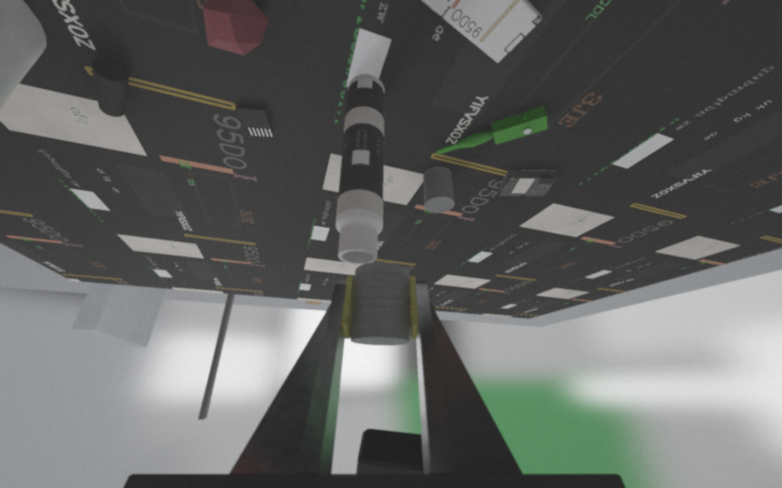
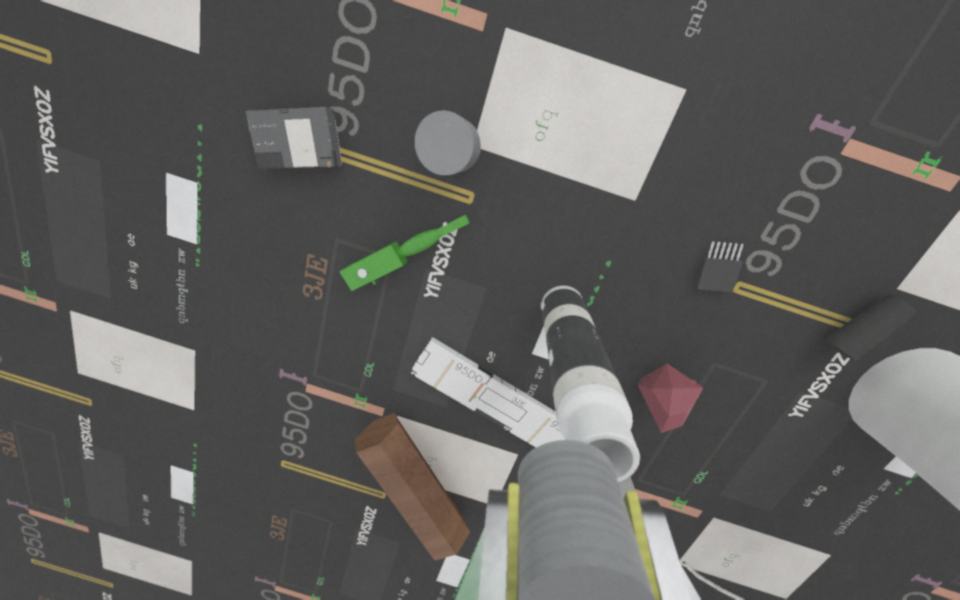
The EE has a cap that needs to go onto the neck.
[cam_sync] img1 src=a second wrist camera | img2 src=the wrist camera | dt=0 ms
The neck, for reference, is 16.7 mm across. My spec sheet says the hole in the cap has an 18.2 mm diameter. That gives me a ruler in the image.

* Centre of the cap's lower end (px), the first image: [382, 271]
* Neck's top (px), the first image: [357, 257]
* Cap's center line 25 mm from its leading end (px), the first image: [380, 332]
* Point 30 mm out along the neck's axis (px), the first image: [354, 329]
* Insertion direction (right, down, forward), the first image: [0.00, -0.90, 0.43]
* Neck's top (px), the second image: [605, 460]
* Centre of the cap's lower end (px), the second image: [565, 476]
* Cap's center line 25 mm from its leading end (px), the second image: [583, 590]
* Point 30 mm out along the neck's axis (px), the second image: [641, 588]
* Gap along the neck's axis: 6.4 mm
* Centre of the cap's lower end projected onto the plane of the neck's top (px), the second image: [562, 456]
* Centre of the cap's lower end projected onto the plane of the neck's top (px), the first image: [382, 257]
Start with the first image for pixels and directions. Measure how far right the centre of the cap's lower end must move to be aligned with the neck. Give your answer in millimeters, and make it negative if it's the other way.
-10.5
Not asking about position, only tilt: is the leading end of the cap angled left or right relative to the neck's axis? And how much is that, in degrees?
Right, 1°
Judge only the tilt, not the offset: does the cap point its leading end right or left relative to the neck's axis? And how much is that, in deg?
Right, 1°
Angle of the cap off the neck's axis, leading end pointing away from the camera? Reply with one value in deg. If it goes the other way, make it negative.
0
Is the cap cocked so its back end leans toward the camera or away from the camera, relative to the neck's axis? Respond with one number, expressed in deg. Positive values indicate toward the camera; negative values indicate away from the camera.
0
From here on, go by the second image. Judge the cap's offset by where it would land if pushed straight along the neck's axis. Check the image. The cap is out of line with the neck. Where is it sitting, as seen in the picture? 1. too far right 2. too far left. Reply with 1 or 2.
2
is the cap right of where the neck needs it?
no
